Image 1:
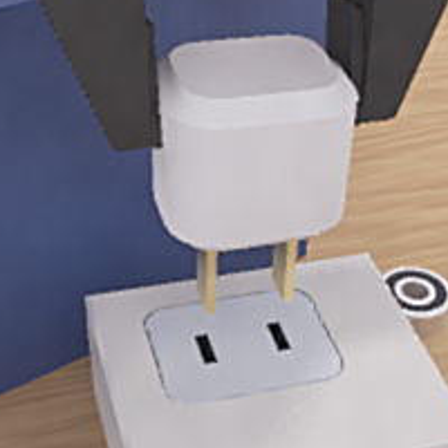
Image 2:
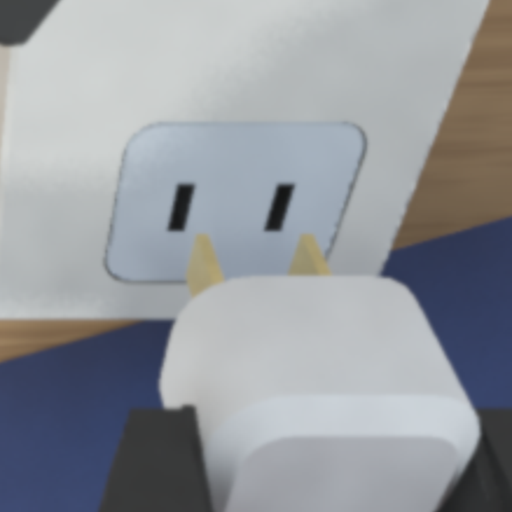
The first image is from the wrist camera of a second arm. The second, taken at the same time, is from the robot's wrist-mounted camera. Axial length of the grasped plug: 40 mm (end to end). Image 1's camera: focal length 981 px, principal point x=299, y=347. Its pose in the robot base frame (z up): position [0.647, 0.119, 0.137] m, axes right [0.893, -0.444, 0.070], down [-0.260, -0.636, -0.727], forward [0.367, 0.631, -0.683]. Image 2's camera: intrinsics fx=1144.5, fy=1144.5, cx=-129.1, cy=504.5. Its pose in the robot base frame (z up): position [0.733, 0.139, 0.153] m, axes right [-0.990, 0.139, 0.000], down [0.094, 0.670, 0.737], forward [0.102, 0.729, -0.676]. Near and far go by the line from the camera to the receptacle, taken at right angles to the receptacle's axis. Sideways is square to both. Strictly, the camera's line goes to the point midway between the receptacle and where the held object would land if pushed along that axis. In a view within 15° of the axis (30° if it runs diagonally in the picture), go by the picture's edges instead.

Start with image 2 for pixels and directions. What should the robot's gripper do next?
It's lined up and straight, so slide it straight in.
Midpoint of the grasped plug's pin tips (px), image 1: x=244, y=296
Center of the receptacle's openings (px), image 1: x=242, y=342
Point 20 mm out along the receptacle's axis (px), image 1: x=246, y=247
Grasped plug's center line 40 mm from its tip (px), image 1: x=253, y=67
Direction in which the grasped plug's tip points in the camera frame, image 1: [-0.07, 0.73, 0.68]
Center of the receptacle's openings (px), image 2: x=230, y=207
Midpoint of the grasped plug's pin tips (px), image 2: x=247, y=253
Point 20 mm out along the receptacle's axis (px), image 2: x=266, y=303
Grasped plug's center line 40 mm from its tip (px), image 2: x=336, y=489
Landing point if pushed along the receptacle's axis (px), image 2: x=230, y=207
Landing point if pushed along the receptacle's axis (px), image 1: x=242, y=342
